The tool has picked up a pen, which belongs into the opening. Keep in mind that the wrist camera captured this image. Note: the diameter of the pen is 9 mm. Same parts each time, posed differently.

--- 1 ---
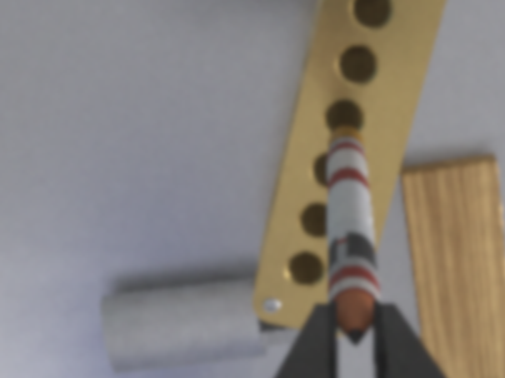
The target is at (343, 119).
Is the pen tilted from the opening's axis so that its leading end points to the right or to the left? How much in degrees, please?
0 degrees
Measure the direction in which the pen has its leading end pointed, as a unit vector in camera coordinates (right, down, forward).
[0.00, -0.43, 0.91]

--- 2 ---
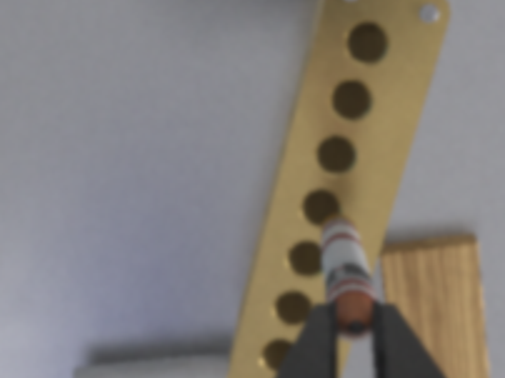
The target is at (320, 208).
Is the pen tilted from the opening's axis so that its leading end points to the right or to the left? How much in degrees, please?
left, 1 degree
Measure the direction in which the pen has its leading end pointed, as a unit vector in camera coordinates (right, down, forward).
[-0.01, -0.24, 0.97]

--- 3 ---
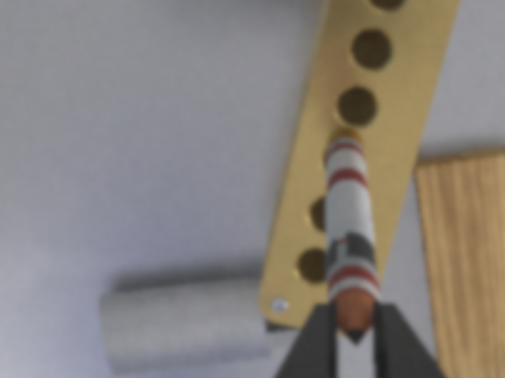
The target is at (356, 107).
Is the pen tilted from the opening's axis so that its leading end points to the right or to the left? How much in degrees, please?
0 degrees
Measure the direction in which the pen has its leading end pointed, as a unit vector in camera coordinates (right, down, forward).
[0.00, -0.42, 0.91]

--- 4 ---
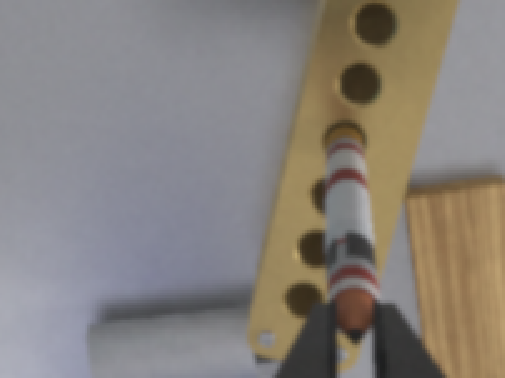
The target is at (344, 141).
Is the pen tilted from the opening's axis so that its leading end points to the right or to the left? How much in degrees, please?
0 degrees
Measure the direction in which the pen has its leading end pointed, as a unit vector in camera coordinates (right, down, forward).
[0.00, -0.42, 0.91]

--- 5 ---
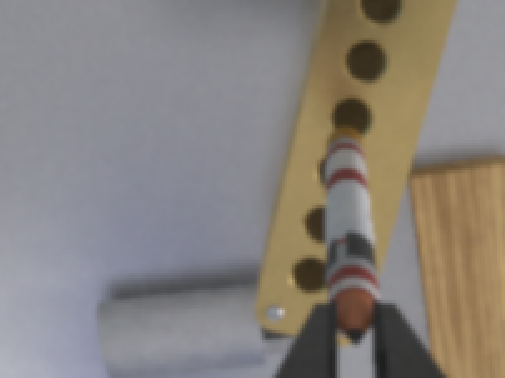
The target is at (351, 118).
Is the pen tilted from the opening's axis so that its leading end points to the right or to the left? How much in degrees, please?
0 degrees
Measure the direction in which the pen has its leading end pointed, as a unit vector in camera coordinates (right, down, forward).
[0.00, -0.42, 0.91]

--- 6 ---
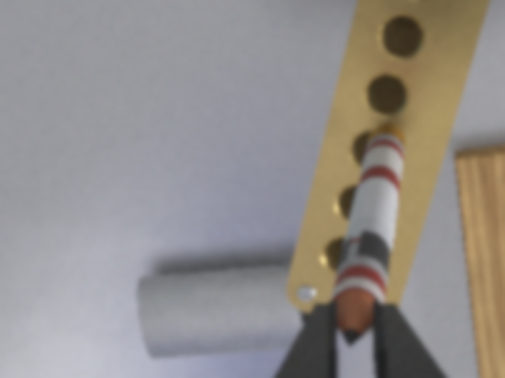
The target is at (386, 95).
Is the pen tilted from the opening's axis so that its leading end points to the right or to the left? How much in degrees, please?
0 degrees
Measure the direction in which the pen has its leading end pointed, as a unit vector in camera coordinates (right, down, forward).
[0.09, -0.43, 0.90]

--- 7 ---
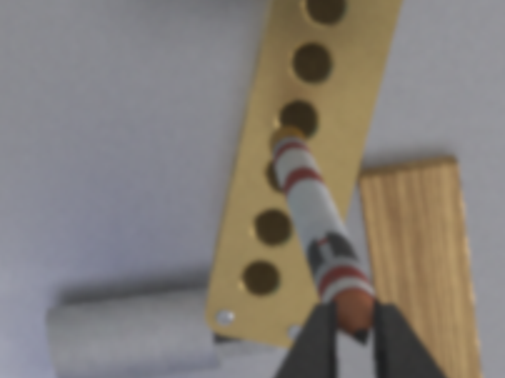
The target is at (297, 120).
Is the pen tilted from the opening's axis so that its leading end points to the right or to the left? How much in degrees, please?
left, 5 degrees
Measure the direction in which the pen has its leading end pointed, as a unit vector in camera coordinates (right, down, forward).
[-0.13, -0.42, 0.90]
